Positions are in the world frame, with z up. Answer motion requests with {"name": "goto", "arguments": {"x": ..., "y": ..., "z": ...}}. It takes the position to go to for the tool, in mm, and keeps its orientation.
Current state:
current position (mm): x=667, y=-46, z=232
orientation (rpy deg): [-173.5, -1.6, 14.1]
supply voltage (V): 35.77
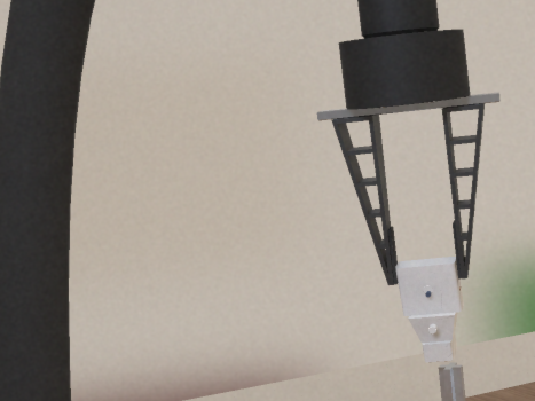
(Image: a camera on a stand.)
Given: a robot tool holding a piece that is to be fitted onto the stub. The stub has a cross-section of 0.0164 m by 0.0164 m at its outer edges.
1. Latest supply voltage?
35.77 V

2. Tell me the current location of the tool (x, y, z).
x=667, y=-46, z=232
